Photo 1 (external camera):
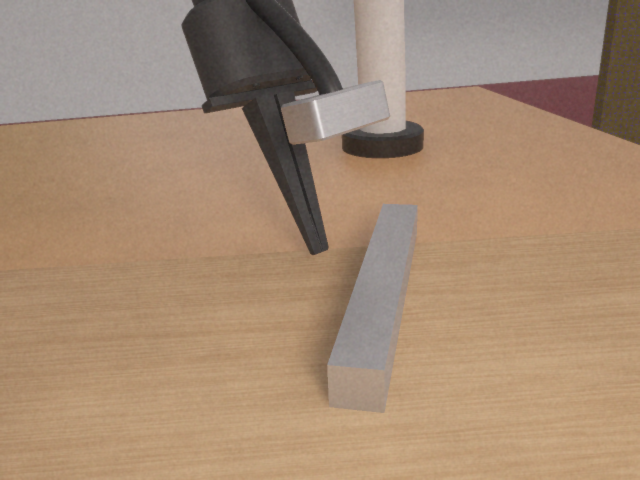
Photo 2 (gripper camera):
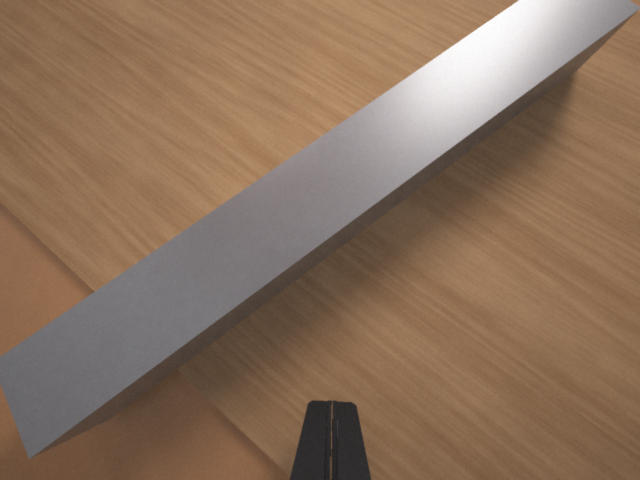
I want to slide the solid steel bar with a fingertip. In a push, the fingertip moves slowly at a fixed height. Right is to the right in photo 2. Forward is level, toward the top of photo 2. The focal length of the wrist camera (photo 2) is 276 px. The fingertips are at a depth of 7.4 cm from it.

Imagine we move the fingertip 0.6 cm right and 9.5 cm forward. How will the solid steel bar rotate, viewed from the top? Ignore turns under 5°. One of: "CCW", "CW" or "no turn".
CW

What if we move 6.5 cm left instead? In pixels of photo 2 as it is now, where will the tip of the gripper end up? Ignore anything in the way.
[100, 403]

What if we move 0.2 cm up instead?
[332, 409]

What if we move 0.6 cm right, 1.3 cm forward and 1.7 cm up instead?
[360, 370]
